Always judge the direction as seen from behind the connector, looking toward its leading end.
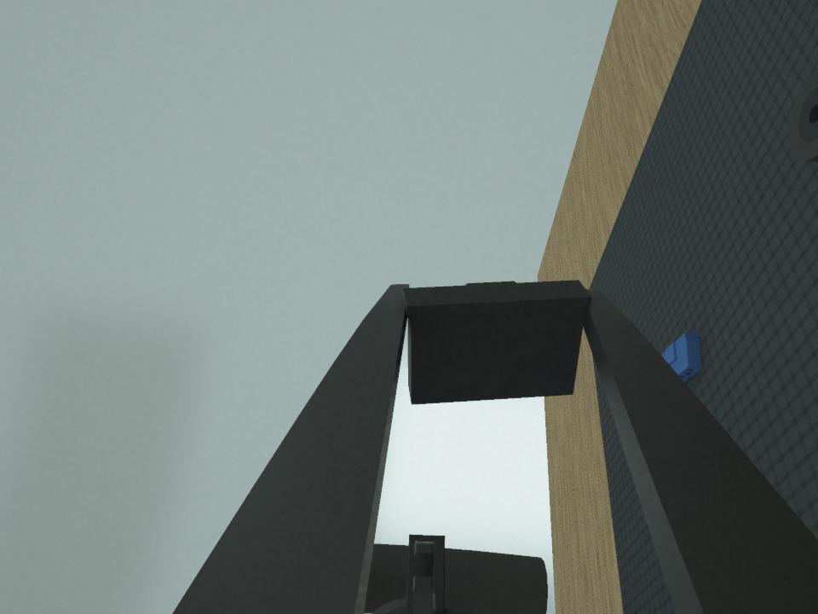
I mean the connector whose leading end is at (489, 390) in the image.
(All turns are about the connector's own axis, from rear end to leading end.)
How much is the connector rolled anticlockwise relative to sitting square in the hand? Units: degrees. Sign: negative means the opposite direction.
9.6
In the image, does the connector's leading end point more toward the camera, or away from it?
away
